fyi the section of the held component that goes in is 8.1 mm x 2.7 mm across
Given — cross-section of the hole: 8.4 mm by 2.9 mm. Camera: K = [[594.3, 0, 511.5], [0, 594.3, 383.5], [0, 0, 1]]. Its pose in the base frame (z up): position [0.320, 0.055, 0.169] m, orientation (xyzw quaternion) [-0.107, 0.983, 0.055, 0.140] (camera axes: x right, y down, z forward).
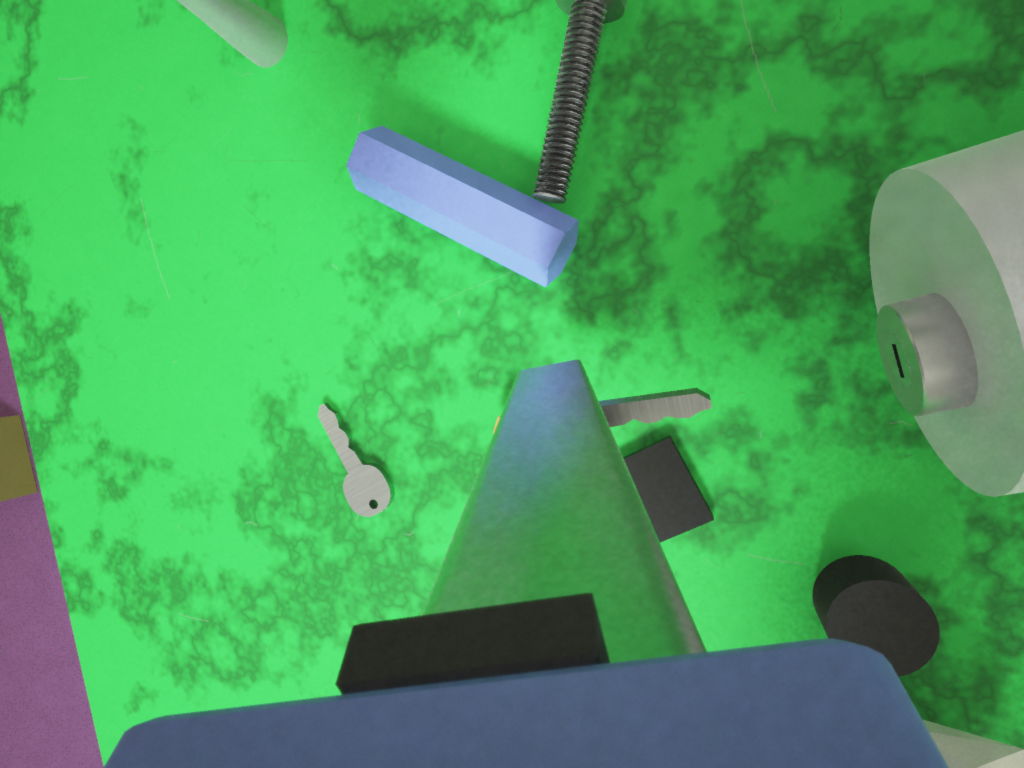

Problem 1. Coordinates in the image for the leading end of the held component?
(710, 401)
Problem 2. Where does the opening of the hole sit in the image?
(898, 361)
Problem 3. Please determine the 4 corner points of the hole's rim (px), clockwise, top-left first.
(891, 344), (895, 344), (904, 378), (900, 377)
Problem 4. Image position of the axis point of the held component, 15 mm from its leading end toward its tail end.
(653, 408)
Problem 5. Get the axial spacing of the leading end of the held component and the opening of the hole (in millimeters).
44
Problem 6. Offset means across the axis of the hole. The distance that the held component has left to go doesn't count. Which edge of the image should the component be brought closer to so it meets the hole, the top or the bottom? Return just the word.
bottom
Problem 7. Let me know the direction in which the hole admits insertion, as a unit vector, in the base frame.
[-0.89, -0.46, 0.00]
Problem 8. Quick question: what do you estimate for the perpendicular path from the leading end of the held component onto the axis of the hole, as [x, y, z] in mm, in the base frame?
[-0.3, 0.5, 1.4]
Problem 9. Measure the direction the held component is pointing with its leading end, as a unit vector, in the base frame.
[-0.93, -0.36, 0.03]
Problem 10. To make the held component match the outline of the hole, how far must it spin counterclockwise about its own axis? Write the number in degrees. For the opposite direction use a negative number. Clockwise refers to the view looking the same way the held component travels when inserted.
29
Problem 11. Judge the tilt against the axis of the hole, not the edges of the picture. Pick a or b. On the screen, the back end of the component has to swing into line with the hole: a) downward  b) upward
a
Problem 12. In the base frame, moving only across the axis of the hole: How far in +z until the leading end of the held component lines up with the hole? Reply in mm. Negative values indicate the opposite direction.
1
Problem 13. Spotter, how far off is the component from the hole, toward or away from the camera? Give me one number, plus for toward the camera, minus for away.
-1 mm
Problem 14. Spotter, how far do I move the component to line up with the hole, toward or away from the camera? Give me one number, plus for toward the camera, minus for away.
+1 mm
